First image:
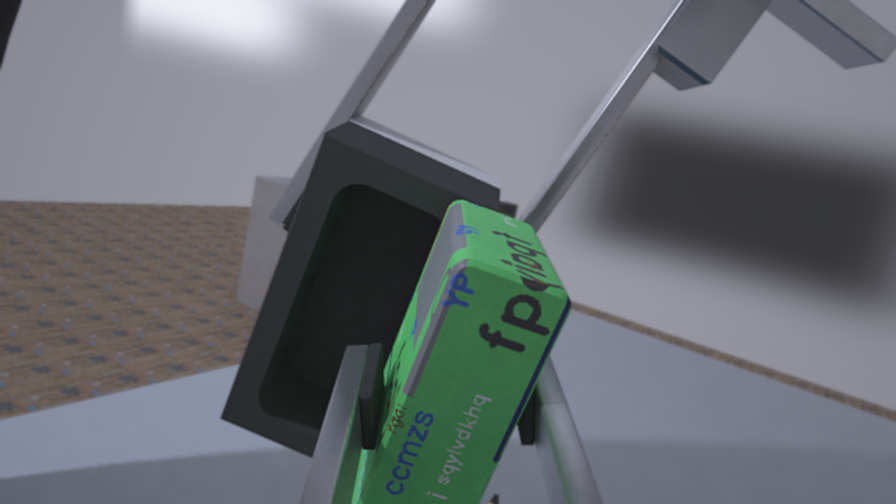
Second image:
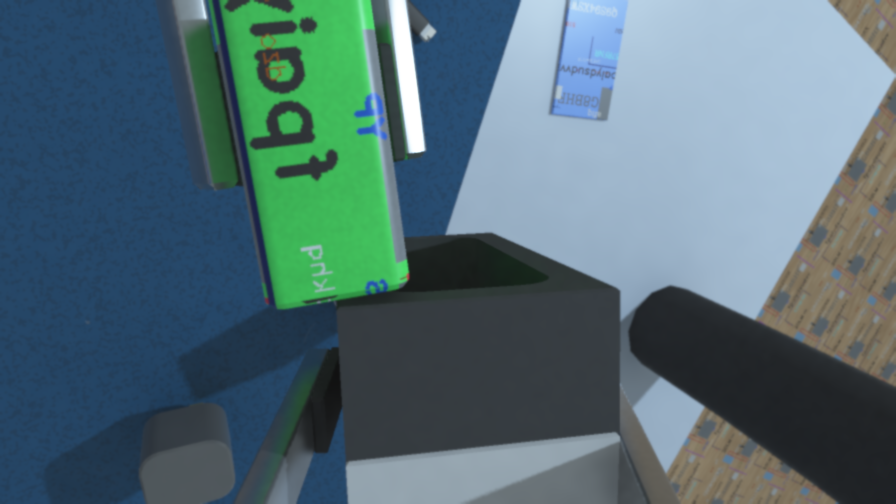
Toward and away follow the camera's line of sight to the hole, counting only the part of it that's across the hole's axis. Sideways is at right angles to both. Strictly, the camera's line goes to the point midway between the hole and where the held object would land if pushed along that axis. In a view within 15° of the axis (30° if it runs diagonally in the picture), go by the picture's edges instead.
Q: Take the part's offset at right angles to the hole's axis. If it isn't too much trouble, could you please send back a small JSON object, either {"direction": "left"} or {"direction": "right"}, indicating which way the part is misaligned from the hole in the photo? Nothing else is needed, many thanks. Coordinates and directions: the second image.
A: {"direction": "left"}

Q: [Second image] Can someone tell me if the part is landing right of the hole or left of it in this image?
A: It's landing left of it.

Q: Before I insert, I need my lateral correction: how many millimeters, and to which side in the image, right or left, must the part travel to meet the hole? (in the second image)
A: 18.7 mm, right

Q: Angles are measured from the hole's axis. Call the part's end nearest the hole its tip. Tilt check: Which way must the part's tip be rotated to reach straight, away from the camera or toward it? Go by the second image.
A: The tip must be rotated 3° toward the camera.

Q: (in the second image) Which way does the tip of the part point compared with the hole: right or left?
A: Right

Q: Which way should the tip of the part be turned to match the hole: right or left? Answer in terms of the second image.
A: Left

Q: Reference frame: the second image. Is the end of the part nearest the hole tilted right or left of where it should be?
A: right

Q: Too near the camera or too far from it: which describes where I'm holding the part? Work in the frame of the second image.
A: Too near the camera.

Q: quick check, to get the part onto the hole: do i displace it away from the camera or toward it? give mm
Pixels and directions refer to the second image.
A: away from the camera, 10.9 mm
